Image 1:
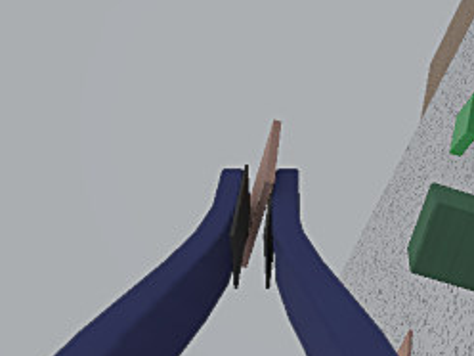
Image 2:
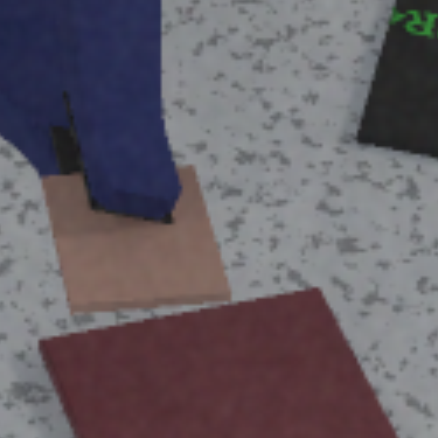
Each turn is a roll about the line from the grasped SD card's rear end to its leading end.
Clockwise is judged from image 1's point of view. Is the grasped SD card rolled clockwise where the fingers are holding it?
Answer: Yes
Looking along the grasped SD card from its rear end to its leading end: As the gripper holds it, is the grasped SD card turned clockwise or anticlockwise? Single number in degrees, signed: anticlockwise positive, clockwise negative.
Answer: -18
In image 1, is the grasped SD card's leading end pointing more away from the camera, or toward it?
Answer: Away
